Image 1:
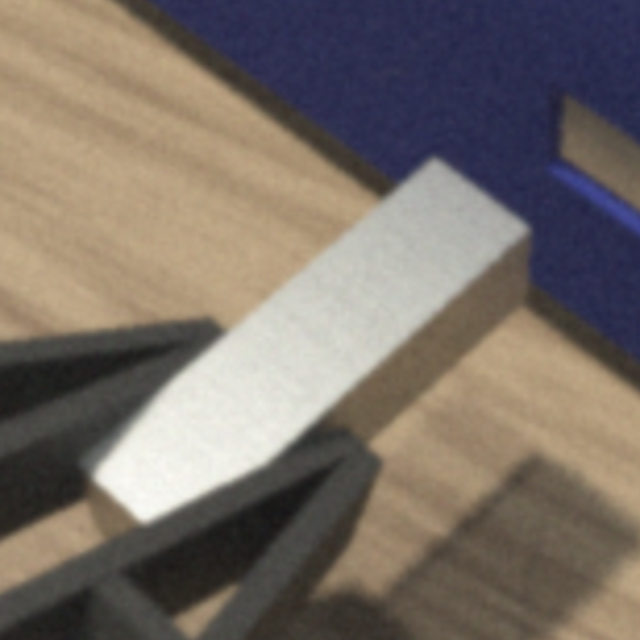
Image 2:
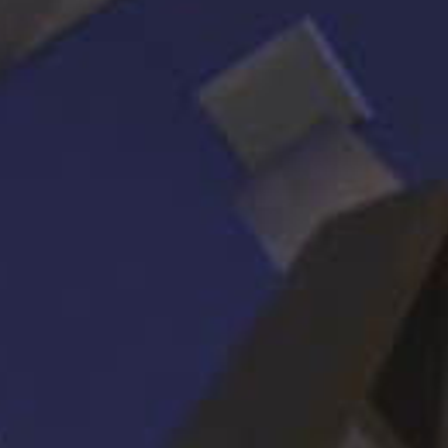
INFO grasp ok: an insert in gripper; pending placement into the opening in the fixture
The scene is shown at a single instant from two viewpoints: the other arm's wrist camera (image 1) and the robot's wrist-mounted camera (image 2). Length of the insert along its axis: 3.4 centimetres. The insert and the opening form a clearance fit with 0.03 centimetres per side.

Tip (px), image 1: (481, 230)
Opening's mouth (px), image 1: (599, 162)
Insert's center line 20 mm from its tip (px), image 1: (280, 406)
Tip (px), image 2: (311, 197)
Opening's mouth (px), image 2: (285, 108)
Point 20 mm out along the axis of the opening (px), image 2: (372, 207)
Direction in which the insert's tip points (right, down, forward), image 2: [-0.42, -0.36, 0.84]
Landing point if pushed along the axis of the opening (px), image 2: (265, 140)
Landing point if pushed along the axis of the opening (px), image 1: (588, 132)
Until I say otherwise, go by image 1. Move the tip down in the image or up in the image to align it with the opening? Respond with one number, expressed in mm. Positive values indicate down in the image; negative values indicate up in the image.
2
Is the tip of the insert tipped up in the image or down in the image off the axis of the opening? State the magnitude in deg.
Down, 1.0°
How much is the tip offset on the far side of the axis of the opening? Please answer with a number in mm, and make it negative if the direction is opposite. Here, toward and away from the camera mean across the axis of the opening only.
-2
